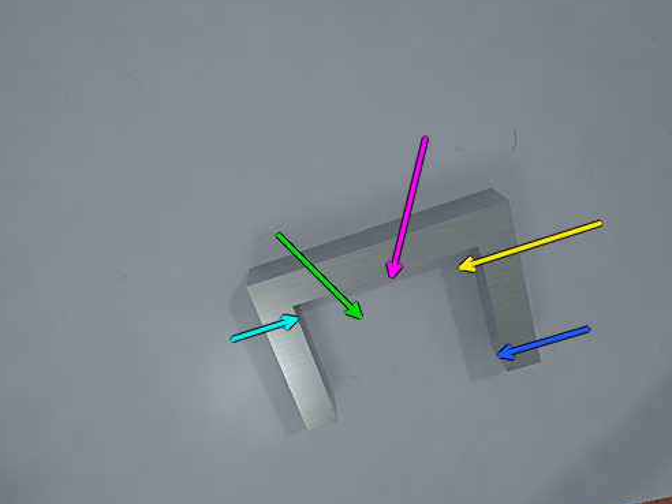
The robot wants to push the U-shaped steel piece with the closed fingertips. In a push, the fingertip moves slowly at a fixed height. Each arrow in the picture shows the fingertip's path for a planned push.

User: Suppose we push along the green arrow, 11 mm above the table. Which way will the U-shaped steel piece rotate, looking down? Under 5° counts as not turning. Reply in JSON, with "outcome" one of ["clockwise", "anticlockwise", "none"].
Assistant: {"outcome": "anticlockwise"}
